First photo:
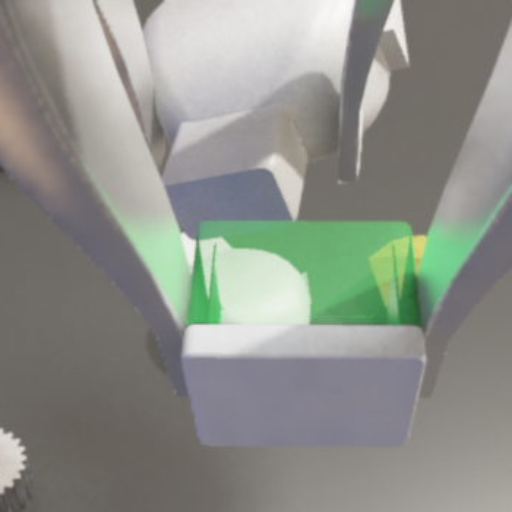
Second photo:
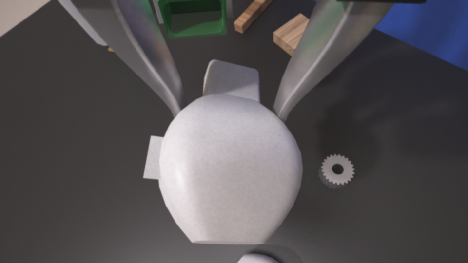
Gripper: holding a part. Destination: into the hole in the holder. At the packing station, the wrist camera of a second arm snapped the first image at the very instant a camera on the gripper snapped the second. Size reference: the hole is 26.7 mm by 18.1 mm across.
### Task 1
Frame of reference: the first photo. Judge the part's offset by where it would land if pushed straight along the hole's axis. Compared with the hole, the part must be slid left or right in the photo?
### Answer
Right
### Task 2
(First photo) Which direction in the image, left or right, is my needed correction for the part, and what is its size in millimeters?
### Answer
Right, 13.4 mm
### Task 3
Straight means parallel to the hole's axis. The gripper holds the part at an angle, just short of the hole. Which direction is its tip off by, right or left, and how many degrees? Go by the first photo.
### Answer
Left, 6.8 degrees
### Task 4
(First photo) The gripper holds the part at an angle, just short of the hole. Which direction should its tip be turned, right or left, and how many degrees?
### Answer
Right, 6.8 degrees
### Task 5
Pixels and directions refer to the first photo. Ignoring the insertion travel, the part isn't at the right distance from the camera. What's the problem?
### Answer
It's too far from the camera.
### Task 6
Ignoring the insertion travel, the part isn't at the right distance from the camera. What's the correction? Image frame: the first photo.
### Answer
Bring it closer to the camera.
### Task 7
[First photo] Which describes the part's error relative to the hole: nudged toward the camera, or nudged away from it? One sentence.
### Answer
It's nudged away from the camera.
